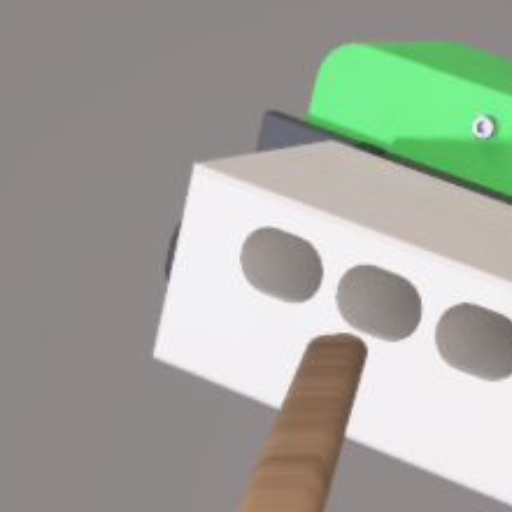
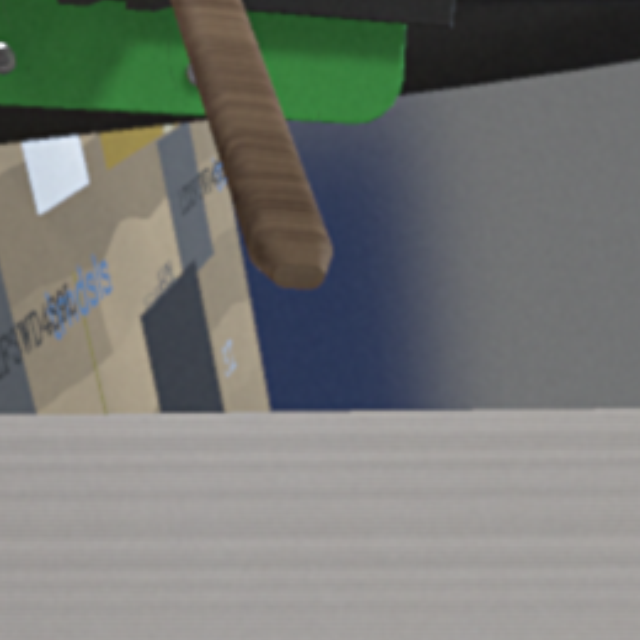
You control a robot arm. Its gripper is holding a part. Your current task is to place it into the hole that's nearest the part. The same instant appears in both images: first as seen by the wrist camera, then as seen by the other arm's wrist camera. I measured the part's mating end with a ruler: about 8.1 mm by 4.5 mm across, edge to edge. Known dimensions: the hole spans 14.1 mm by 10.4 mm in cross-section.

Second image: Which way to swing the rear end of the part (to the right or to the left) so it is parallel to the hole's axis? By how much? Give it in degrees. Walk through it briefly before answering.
Leading end at (299, 276)
50 mm back along its center line: (212, 20)
If it were straight, that would be at (347, 13)
The difference has a component of 132.5 px to the left
At about 8.92 px/mm, that's 132.5 / 8.92 = 14.9 mm
Its rear end leans asin(14.9 / 50) = 17° that way, so its leading end points to the right
Answer: Right, 17°

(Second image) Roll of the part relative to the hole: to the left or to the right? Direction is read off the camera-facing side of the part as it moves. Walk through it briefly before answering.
Across its leading end, its midline runs from (273, 274) to (324, 278)
Matched to the hole, that would run from (273, 281) to (324, 271)
So it's rolled about 18° to the right
Answer: Right
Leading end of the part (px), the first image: (339, 343)
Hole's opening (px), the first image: (378, 303)
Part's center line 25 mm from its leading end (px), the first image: (318, 402)
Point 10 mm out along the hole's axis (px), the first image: (353, 314)
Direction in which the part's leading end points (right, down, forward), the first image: [0.05, -0.40, 0.92]
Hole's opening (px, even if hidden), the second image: (326, 495)
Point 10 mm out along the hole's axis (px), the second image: (338, 413)
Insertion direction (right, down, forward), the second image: [-0.03, 0.73, -0.68]
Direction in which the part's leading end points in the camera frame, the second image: [0.28, 0.71, -0.65]
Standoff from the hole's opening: 27.7 mm
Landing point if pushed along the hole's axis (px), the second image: (260, 485)
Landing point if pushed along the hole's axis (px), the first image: (412, 307)

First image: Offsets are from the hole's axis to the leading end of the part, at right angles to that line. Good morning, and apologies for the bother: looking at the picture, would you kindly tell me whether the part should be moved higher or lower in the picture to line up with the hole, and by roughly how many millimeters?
Higher, by 2.7 mm
